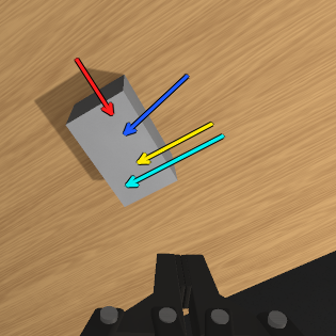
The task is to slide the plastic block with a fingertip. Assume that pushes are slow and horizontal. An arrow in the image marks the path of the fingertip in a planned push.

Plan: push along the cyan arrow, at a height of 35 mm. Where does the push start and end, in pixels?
From (222, 136) to (127, 185)

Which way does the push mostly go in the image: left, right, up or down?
left

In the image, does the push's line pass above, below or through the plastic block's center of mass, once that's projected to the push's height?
Below it

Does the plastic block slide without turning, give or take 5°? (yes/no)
no
